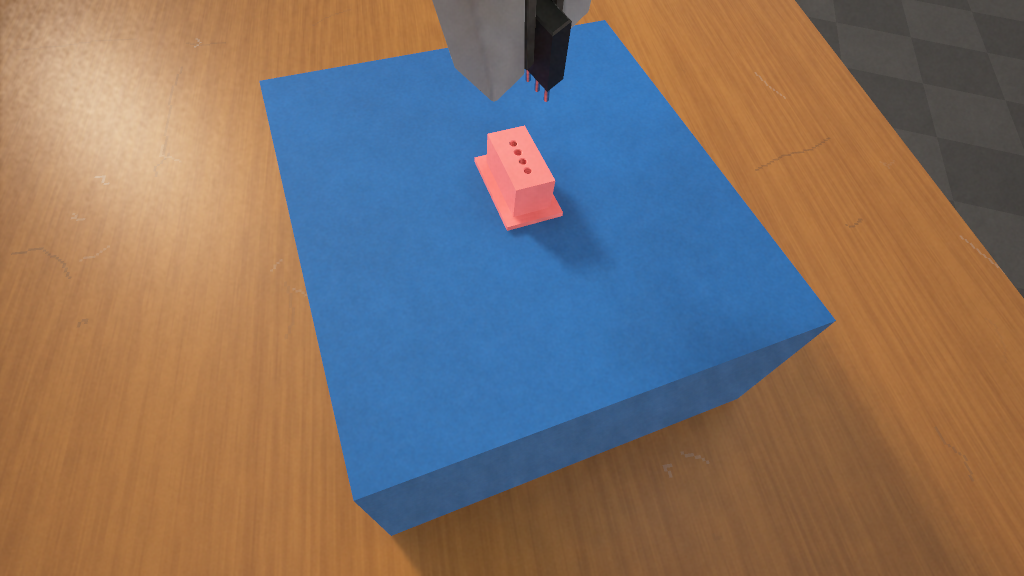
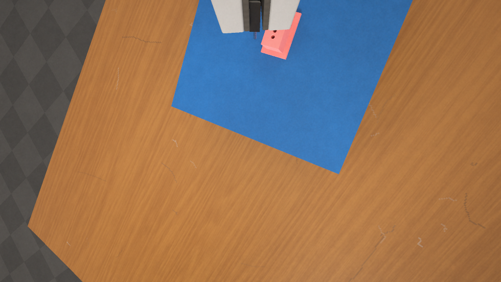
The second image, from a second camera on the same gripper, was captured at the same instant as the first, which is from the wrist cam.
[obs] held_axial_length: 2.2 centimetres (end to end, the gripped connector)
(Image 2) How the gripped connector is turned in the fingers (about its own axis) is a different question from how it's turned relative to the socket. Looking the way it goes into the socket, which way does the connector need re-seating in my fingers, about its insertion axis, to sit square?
Counterclockwise

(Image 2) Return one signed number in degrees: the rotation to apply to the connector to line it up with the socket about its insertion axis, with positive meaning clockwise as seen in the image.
19.3

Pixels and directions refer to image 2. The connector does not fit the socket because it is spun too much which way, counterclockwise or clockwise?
counterclockwise

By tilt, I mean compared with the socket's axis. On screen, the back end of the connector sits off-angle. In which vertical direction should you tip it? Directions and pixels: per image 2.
Down

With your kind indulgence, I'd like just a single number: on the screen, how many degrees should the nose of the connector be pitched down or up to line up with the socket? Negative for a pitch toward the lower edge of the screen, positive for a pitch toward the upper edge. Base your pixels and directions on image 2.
+14.1°

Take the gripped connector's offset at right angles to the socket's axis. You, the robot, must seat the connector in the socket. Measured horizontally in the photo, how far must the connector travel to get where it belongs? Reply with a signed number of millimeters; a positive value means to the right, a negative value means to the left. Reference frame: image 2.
+4.9 mm

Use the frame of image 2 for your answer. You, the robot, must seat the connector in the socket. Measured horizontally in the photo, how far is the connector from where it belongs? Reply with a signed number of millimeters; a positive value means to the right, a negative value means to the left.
-4.9 mm

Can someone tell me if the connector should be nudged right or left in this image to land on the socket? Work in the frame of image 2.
It should be nudged right.

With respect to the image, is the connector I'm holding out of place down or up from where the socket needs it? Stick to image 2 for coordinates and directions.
down

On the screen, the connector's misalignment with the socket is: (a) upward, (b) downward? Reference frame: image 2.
(b) downward

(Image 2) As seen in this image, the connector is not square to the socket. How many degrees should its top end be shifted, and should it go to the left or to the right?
18.1 degrees, to the left

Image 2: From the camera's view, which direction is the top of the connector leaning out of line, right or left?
Right

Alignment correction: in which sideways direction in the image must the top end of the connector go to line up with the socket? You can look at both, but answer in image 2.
Left
